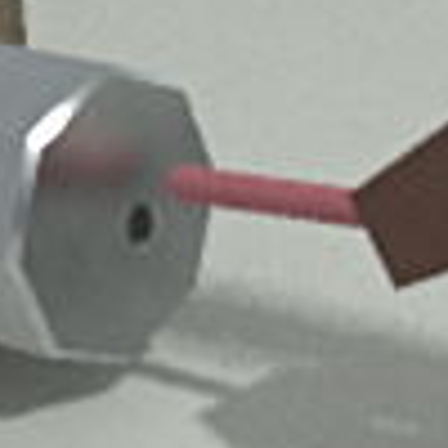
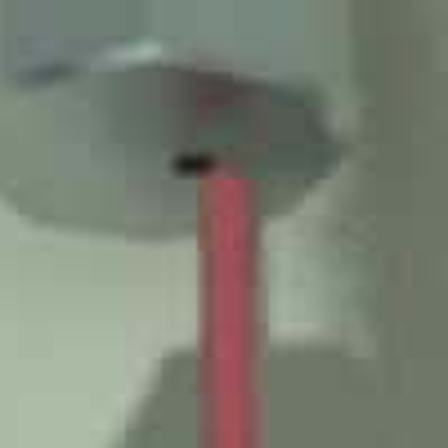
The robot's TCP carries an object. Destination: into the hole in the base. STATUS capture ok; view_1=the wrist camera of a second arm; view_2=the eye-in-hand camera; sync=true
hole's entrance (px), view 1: (143, 224)
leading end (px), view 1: (172, 182)
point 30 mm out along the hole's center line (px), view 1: (348, 272)
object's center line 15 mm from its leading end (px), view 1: (272, 196)
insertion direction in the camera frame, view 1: [-0.79, -0.23, 0.57]
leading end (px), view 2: (221, 170)
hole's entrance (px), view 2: (195, 168)
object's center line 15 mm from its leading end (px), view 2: (225, 324)
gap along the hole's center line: 3.0 mm
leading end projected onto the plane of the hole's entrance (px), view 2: (220, 140)
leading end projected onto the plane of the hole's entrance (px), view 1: (153, 178)
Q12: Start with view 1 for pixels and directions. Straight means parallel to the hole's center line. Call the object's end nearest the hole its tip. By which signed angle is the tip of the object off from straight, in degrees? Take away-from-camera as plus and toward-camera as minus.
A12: +2°
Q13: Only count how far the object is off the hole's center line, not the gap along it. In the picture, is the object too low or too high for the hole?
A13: It's too high in the picture.
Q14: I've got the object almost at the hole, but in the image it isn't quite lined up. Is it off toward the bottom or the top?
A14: top
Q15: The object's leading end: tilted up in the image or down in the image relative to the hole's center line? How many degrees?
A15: 3° down
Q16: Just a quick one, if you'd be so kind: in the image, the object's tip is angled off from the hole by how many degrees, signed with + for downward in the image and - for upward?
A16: +3°
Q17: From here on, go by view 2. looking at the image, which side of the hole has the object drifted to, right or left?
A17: right
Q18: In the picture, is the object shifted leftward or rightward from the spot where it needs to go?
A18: It's shifted rightward.
